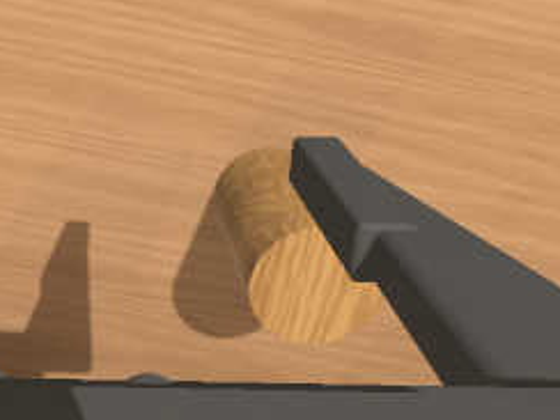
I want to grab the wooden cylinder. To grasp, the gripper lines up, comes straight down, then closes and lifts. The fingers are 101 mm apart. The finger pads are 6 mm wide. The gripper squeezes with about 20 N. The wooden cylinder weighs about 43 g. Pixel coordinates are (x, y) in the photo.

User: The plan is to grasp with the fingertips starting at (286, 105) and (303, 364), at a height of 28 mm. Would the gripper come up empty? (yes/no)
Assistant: no
